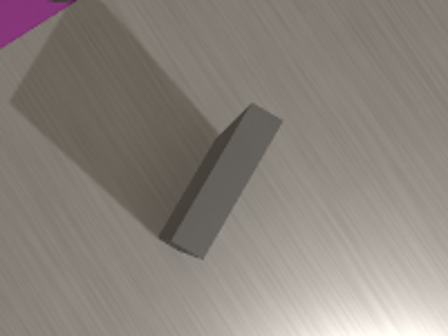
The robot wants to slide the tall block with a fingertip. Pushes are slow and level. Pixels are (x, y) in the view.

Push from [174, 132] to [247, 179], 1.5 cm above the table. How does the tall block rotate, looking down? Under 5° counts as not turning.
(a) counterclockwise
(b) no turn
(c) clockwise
c

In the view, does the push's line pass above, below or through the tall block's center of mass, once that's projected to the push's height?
Above it

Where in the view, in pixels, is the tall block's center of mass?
[209, 189]
